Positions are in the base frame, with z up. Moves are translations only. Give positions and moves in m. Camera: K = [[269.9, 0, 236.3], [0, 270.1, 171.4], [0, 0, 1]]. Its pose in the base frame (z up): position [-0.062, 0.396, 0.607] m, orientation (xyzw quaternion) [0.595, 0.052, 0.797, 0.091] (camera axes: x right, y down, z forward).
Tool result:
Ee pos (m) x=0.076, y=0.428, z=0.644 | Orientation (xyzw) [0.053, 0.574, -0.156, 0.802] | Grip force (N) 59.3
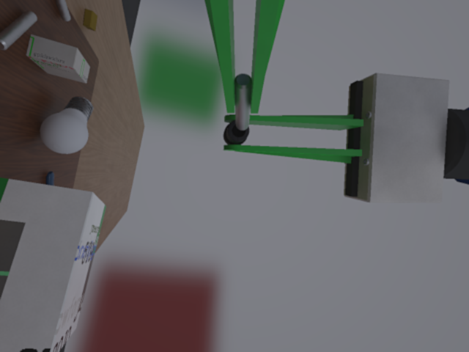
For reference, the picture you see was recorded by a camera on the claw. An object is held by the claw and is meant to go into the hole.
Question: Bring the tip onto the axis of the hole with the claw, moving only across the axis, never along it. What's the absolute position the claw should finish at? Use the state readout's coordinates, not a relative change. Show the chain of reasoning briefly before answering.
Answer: Now at x=0.076, y=0.428, z=0.644
Move by x=0.000, y=-0.003, z=-0.001
x: 0.076 + 0.000 = 0.076
y: 0.428 - 0.003 = 0.425
z: 0.644 - 0.001 = 0.643
=> x=0.076, y=0.425, z=0.643
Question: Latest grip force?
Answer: 59.3 N
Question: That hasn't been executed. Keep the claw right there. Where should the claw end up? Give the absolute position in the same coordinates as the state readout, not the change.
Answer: x=0.076, y=0.428, z=0.644
